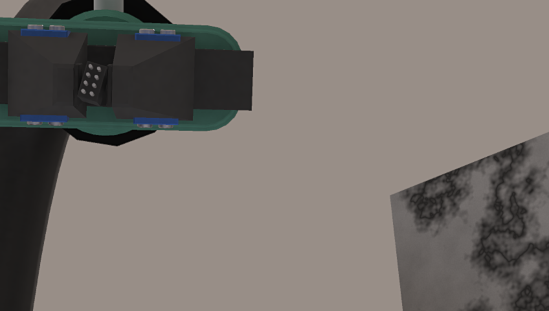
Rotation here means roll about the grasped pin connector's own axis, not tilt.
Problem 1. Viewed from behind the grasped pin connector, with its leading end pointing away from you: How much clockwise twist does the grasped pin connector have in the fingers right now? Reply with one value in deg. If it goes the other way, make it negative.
-15

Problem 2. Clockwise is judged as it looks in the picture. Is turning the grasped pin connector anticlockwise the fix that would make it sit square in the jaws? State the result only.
yes

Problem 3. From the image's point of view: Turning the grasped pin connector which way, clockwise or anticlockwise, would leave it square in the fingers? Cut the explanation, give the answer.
anticlockwise
